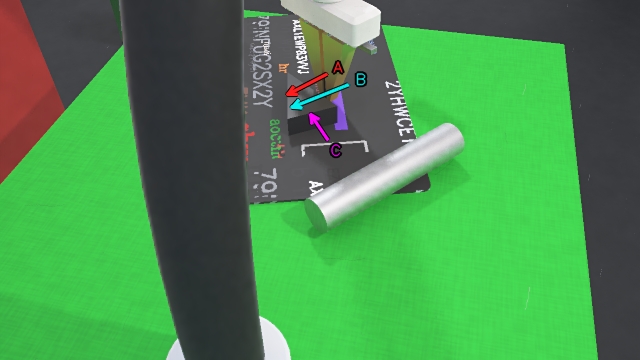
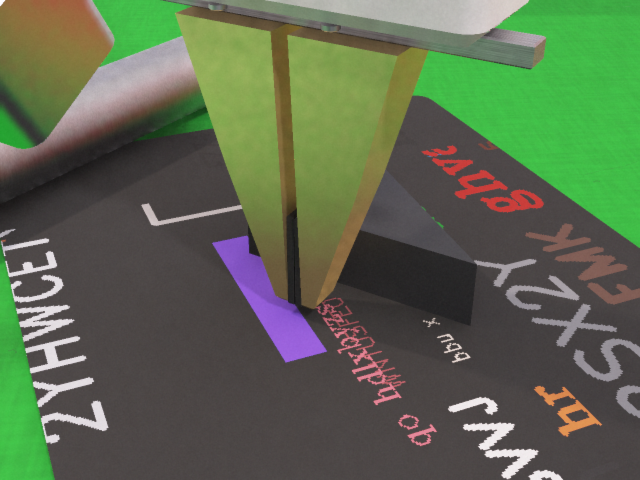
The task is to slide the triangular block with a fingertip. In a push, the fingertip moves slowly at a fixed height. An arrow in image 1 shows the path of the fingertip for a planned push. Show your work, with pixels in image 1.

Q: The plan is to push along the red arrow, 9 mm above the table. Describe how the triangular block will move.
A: Center of mass: (304, 106)
Path: (326, 74) to (287, 94)
Looking along the push, its line passes 32 mm right of the center of mass.
Pushing on the right turns it counterclockwise.
Answer: It slides, and turns counterclockwise by about 25° (seen from above).
